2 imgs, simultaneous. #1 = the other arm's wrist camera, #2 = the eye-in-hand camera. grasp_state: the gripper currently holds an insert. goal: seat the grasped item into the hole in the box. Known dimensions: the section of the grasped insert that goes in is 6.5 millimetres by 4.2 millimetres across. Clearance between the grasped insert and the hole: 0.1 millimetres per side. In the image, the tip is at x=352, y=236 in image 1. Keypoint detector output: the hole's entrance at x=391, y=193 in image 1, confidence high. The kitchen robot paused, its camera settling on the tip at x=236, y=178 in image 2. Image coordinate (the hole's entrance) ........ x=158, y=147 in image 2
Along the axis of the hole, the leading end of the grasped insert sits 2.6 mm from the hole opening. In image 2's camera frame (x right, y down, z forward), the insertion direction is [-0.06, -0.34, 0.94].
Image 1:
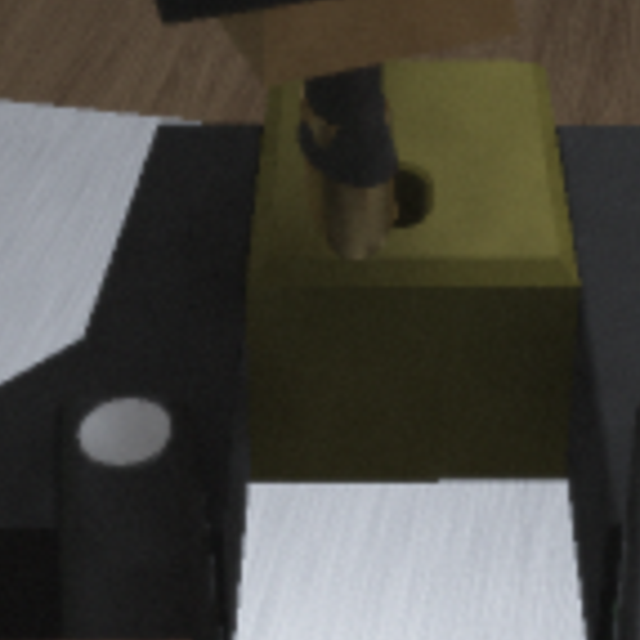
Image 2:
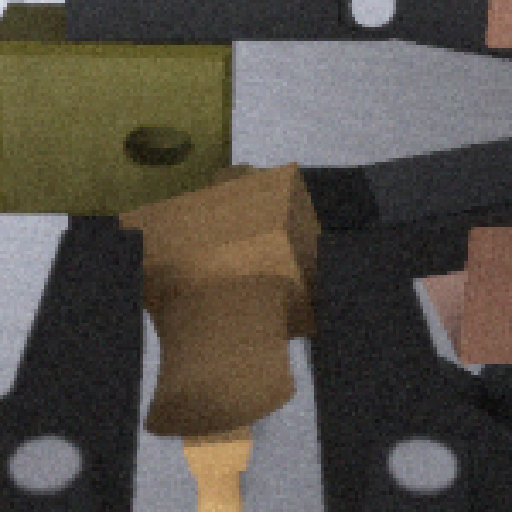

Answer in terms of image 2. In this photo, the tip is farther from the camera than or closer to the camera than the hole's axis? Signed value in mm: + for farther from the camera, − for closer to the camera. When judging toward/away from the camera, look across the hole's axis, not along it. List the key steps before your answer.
Image 2: tip at x=236, y=178, hole at x=158, y=147
Image 1: tip at x=352, y=236, hole at x=391, y=193
Let g be the gap along the axis, d the offset away from image 2's camera, and s the offset to the right in image 2
s ≈ 8.1 mm
In image 2 it looks 2.6 mm out along the axis: 0.36 g + 0.93 d - 0.07 s = 2.6
In image 1 it looks -2.5 mm out along the axis: 0.83 g - 0.01 d - 0.56 s = -2.5
Solving: g = 2.5 mm, d = 2.4 mm
Answer: 2.4

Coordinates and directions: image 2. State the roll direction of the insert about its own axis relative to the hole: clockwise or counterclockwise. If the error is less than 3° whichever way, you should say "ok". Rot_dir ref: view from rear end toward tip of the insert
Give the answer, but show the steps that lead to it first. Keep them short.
Across its tip, its midline runs from x=215, y=184 to x=257, y=172
Matched to the hole, that would run from x=214, y=177 to x=258, y=179
So it's rolled about 20° counterclockwise
Answer: Counterclockwise

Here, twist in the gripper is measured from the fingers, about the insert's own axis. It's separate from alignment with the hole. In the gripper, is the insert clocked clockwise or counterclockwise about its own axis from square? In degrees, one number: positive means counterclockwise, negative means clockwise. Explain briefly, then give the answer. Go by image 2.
Across its tip, its midline runs from x=215, y=184 to x=257, y=172
Square in the fingers, that would run from x=214, y=177 to x=258, y=179
So it's rolled about 21° counterclockwise
Answer: 21

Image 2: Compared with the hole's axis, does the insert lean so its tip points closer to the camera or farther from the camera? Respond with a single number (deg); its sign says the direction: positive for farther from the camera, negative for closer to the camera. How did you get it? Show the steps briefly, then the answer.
If it were straight, the insert would be seen about 23° from end-on
It's seen about 26° from end-on
Its rear end leans 26 - 23 = 3° farther from the camera, so its tip points closer to the camera
Answer: -3

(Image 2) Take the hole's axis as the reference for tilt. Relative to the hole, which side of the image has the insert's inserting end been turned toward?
Right

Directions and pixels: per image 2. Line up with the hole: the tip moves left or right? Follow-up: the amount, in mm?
Left, 8.1 mm
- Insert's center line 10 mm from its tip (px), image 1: x=343, y=80
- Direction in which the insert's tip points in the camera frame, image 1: [0.01, 0.92, 0.40]
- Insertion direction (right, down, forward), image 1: [-0.04, 0.90, 0.44]
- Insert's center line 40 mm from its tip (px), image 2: x=219, y=402
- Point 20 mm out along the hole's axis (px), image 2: x=152, y=227
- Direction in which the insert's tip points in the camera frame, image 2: [-0.01, -0.39, 0.92]
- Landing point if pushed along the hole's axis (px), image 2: x=235, y=168
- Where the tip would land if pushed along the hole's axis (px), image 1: x=352, y=274
